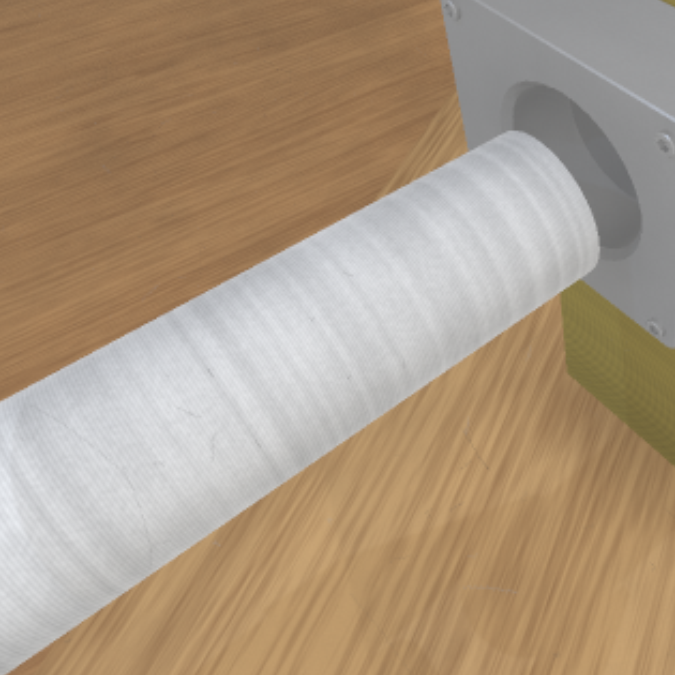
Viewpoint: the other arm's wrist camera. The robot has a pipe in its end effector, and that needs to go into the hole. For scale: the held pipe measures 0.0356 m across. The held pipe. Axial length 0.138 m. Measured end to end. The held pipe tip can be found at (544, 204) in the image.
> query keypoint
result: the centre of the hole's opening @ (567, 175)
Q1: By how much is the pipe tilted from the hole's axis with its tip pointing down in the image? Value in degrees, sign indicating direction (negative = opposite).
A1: 3
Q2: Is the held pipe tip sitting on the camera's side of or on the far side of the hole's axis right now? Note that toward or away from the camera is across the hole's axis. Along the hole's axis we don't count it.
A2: Far side
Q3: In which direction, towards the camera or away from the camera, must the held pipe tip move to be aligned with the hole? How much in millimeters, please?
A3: Towards, 3 mm
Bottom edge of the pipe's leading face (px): (587, 272)
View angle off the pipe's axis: 65°
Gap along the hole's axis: 7 mm
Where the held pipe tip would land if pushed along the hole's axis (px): (568, 188)
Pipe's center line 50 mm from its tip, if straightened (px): (346, 340)
